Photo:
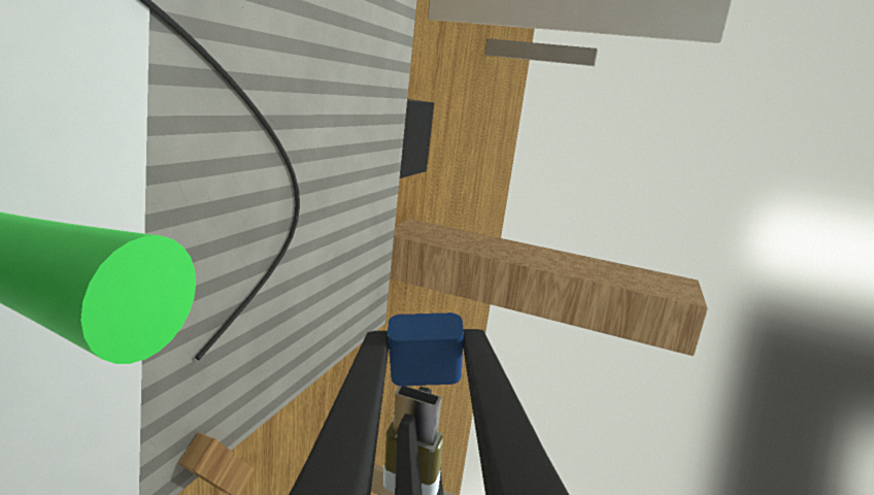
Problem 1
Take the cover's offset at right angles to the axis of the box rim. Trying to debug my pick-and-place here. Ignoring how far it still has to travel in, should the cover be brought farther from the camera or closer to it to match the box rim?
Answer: Farther

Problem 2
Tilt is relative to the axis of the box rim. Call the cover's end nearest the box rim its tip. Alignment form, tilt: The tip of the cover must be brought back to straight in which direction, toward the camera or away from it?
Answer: The tip must be brought back 9° toward the camera.

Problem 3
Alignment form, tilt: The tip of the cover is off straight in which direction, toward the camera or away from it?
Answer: The tip is off straight by 9° away from the camera.

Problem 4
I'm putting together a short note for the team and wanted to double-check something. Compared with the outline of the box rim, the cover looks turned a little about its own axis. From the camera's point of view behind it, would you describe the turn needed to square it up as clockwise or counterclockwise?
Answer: Clockwise

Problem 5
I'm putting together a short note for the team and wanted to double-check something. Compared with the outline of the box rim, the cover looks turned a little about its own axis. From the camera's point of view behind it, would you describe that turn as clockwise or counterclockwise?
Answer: Counterclockwise

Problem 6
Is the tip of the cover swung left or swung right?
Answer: It's swung right.

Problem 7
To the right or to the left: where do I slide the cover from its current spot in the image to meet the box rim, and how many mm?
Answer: To the left, 2.0 mm
